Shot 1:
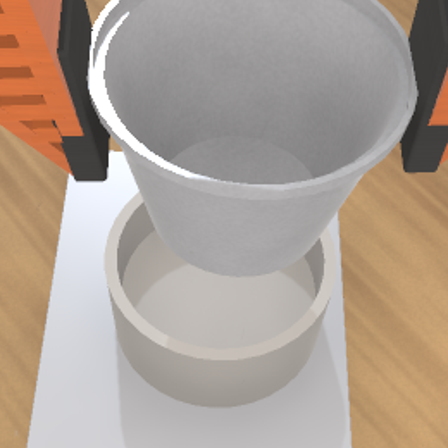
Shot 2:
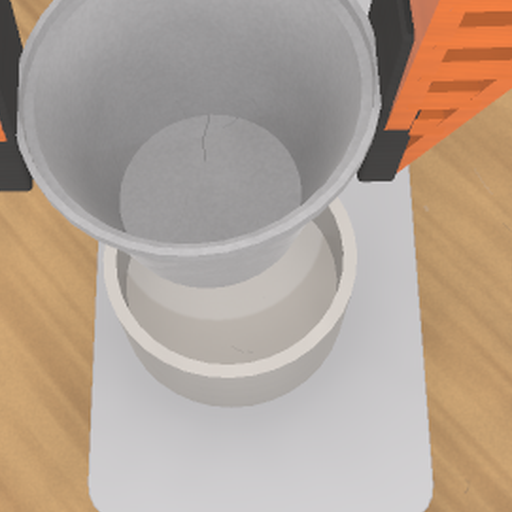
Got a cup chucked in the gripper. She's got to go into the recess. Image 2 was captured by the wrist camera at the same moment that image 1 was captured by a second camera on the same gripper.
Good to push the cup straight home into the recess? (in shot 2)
Yes. It's lined up and straight, so push it straight in.

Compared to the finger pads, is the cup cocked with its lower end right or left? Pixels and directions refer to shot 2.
Right
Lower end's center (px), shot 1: x=237, y=202
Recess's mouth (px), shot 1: x=221, y=255
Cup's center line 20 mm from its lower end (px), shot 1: x=246, y=127
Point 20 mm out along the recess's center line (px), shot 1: x=224, y=198
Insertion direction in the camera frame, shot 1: [-0.04, 0.47, 0.88]
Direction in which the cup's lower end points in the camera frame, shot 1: [-0.05, 0.48, 0.87]
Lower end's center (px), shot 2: x=209, y=197
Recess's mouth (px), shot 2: x=228, y=255
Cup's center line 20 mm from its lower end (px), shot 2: x=200, y=138
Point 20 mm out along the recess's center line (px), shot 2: x=224, y=210
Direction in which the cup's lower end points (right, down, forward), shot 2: [0.12, 0.27, 0.95]
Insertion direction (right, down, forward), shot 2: [0.11, 0.29, 0.95]
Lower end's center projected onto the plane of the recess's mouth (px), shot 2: x=215, y=247
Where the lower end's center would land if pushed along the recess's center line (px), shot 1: x=232, y=263
